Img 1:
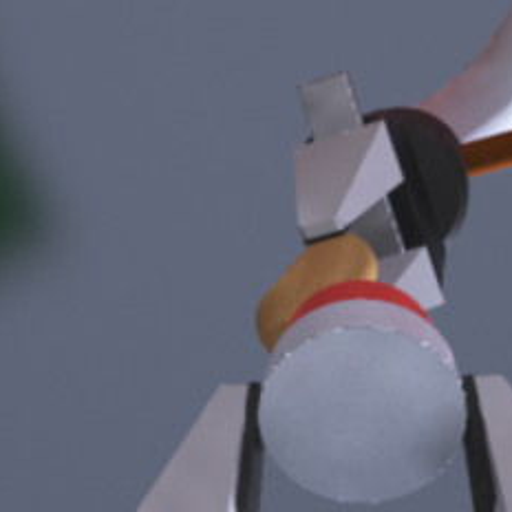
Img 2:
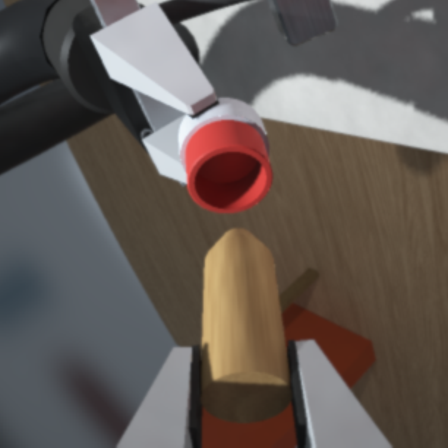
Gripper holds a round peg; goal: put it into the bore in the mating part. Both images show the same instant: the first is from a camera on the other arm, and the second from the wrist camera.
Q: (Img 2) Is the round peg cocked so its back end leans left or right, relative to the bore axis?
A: Left
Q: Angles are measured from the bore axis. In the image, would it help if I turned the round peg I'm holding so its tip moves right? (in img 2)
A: No
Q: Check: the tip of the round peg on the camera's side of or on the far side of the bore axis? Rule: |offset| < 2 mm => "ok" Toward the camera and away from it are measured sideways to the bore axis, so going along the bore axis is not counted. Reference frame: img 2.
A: Far side
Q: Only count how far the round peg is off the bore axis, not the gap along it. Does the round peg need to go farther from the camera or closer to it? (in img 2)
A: Closer to the camera, by 12.3 mm.
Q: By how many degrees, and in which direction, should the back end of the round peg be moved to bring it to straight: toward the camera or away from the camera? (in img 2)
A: 8°, away from the camera
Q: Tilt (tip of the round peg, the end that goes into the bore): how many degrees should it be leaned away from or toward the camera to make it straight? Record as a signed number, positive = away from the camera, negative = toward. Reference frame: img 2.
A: -8°
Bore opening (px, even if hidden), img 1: (360, 349)
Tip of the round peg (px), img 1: (289, 343)
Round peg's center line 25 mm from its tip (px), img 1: (316, 302)
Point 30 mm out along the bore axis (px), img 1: (357, 288)
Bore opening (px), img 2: (230, 181)
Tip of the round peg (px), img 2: (237, 240)
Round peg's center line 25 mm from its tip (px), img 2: (241, 302)
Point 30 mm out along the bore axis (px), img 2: (245, 259)
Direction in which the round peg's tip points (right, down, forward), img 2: [-0.03, -0.36, 0.93]
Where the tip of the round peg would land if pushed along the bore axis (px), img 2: (233, 215)
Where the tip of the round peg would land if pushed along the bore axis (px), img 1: (284, 368)
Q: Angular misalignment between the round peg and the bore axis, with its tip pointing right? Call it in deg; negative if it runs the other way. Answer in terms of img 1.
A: -9
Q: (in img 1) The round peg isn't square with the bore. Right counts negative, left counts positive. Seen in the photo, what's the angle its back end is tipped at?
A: -9°
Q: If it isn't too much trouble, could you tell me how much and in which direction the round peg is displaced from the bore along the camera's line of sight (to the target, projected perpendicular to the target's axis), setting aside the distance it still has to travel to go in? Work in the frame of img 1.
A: 4.6 mm away from the camera
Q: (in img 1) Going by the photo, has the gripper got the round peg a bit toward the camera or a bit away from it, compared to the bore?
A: A bit away from the camera, 4.6 mm.
